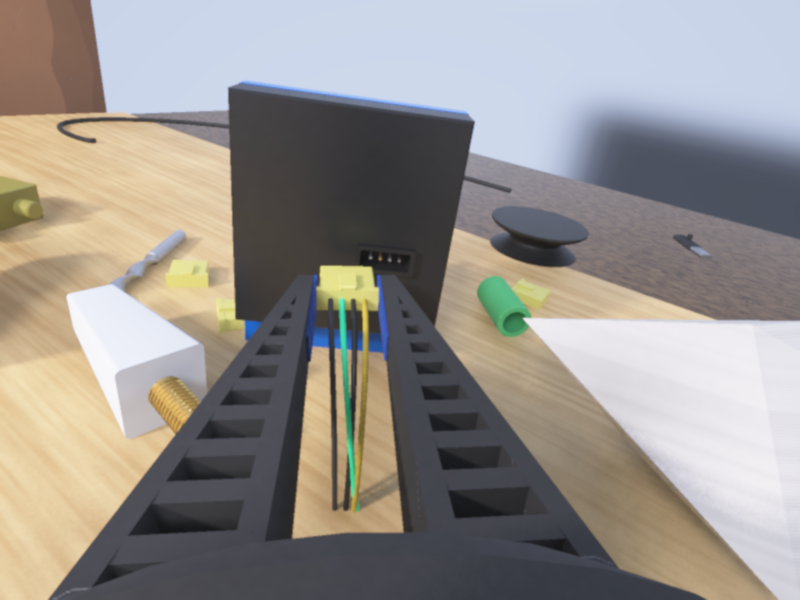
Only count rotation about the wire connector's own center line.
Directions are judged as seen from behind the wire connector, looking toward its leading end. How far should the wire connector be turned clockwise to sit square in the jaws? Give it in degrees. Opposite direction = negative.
-1.9
